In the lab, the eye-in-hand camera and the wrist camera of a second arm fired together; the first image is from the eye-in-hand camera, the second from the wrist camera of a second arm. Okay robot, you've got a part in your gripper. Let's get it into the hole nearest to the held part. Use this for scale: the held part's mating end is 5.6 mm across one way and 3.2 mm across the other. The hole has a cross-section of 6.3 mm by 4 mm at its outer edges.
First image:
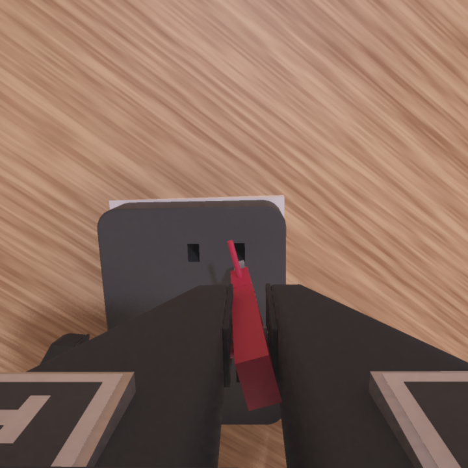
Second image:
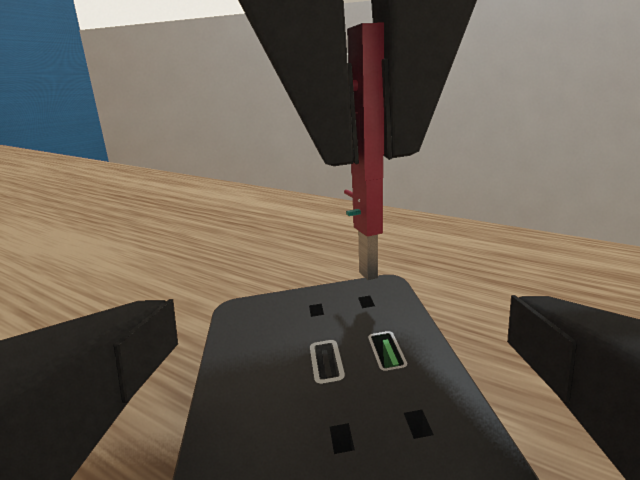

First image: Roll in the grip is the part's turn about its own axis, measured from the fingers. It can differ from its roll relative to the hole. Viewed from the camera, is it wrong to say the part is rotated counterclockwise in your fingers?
No

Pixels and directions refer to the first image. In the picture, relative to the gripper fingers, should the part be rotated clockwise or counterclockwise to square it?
It should be rotated clockwise.

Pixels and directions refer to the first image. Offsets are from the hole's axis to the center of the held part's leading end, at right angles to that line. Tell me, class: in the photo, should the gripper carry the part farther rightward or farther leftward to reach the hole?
It should carry it farther leftward.

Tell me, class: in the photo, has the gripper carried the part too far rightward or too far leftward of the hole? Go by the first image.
It has carried it too far rightward.

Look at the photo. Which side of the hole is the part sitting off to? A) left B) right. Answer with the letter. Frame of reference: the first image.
B

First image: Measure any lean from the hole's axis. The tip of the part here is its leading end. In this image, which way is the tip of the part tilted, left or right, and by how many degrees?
Left, 3 degrees

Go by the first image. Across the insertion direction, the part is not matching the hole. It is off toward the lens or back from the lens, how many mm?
Back from the lens, 2.7 mm.

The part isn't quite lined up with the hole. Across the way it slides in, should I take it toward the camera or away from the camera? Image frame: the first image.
toward

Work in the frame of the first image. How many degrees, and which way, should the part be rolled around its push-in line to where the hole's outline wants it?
14° clockwise.

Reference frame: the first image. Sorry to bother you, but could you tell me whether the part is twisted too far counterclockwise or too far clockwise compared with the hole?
Counterclockwise

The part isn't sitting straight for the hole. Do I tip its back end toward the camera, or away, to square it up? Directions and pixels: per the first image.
Away

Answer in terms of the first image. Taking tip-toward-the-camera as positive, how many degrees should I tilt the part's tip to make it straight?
2 degrees

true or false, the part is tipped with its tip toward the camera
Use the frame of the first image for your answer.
false
